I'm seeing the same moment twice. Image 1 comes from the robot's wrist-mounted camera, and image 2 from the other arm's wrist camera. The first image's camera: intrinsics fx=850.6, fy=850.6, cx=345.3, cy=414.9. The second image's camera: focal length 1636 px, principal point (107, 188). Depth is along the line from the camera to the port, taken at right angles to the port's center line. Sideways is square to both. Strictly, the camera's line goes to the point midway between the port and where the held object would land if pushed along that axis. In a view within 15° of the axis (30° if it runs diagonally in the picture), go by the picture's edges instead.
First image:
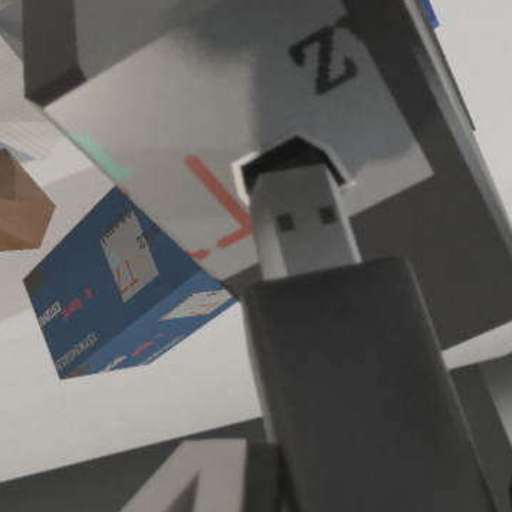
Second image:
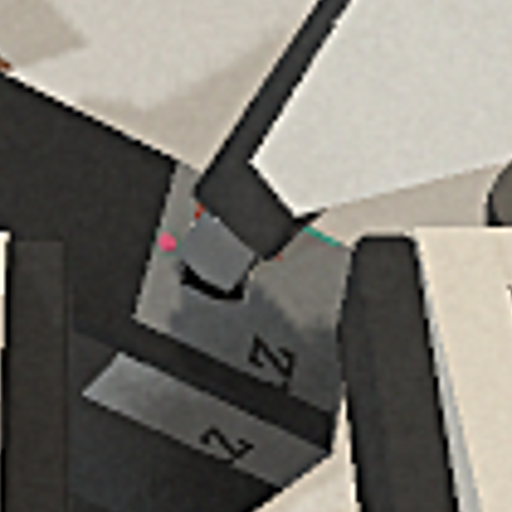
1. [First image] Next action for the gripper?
Tilt the held connector's tail end 5° toward the camera, pivoting on its tip. Turn it 26° counterclockwise, as seen from its tail end. Shift the held connector 0.8 mm toward the camera. Then slide it straight in.
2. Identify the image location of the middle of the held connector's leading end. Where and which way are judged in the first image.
(292, 196)
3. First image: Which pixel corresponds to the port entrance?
(288, 177)
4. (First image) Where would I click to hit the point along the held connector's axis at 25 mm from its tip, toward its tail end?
(364, 444)
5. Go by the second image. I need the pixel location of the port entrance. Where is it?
(217, 268)
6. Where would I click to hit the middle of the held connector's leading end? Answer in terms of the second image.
(218, 257)
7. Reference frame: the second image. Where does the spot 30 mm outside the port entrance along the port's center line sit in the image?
(361, 123)
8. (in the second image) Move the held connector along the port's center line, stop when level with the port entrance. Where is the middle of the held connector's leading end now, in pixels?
(212, 263)
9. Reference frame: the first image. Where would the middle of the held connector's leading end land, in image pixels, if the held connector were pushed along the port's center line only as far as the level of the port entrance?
(289, 184)
